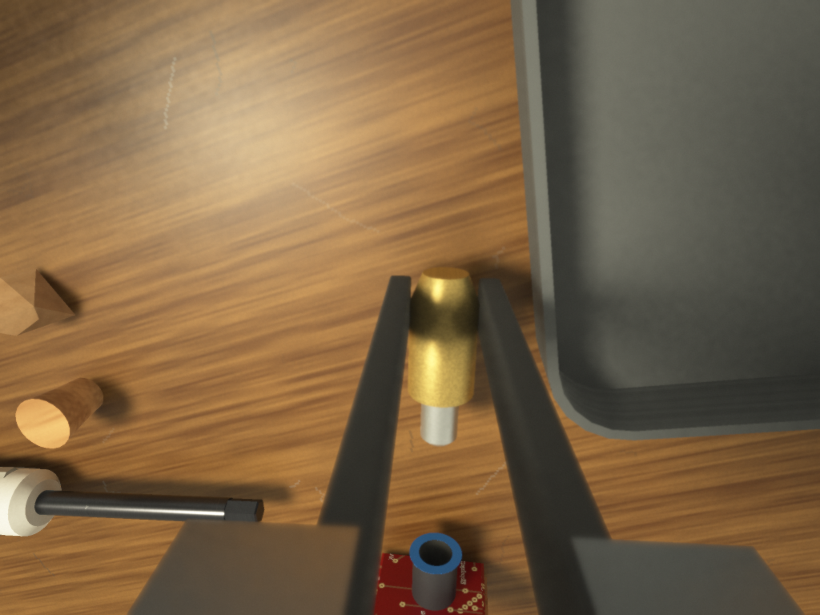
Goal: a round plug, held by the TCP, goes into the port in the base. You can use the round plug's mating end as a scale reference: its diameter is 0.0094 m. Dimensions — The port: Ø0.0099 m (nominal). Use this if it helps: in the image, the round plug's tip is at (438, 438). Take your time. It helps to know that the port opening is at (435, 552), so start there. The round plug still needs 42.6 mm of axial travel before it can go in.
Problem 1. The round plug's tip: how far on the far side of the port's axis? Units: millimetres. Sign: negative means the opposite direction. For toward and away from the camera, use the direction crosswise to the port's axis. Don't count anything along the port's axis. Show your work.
Tip at (438, 438), port at (435, 552)
Gap along the axis ≈ 42.6 mm
Pushed straight in, it lands at (432, 566)
Its miss has a component of 14.4 px toward the camera
Scale that way ≈ 2.76 px/mm
Offset = 14.4 / 2.76 = 5.2 mm
So: -5.2
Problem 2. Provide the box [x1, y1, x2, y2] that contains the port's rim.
[418, 539, 452, 566]
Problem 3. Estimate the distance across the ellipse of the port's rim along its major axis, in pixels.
34 px
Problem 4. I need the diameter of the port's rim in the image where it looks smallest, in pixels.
26 px
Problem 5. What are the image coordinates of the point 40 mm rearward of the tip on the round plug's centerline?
(445, 290)
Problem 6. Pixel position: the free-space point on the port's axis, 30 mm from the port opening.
(439, 467)
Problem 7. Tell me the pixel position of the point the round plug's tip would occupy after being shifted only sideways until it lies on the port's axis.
(441, 427)
